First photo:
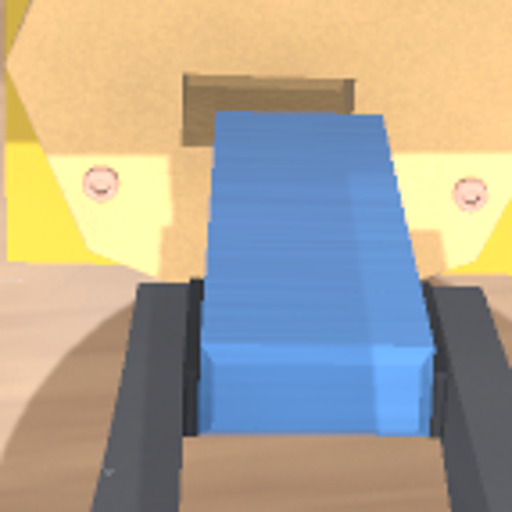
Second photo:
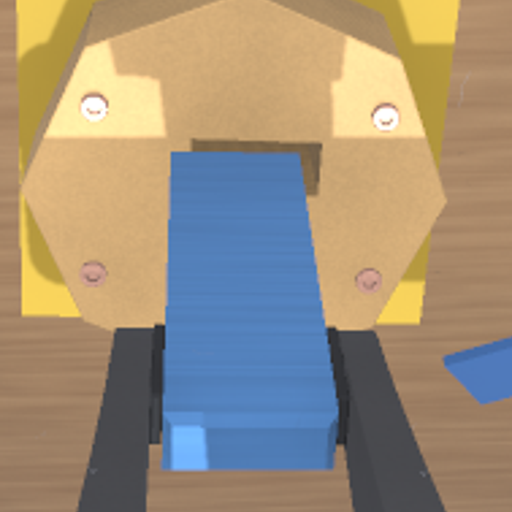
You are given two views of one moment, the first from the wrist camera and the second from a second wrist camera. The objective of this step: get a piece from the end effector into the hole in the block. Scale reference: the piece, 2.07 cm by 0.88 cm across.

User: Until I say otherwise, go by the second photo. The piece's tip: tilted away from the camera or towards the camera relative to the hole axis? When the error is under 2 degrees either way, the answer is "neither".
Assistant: towards
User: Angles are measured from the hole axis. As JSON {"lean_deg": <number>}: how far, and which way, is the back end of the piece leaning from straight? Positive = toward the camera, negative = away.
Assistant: {"lean_deg": -3}
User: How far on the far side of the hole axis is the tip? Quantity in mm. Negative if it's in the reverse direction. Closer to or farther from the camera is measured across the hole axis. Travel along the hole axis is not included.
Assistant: -2.1
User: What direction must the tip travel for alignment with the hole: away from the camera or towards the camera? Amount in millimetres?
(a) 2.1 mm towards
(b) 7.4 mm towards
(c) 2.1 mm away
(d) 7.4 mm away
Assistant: c
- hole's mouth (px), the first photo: (268, 113)
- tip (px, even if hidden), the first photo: (298, 143)
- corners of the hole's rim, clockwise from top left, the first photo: (183, 73), (355, 79), (351, 151), (181, 146)
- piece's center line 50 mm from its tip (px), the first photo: (310, 317)
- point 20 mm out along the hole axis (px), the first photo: (269, 177)
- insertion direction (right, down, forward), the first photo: [-0.05, -0.31, 0.95]
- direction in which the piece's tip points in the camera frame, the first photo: [-0.05, -0.26, 0.97]
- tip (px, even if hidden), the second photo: (234, 172)
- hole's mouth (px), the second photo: (255, 167)
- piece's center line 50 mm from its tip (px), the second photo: (245, 363)
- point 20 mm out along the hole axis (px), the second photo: (260, 224)
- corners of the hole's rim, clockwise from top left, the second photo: (191, 138), (322, 142), (317, 196), (188, 192)
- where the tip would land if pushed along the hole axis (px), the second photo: (233, 158)
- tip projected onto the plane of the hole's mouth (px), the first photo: (297, 126)
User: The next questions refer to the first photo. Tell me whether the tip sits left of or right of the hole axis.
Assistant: right
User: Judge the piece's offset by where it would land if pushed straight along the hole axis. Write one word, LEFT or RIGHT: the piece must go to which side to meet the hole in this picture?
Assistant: LEFT
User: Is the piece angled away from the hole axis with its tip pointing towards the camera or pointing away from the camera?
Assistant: away
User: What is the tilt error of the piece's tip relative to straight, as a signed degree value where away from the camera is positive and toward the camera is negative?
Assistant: +3°
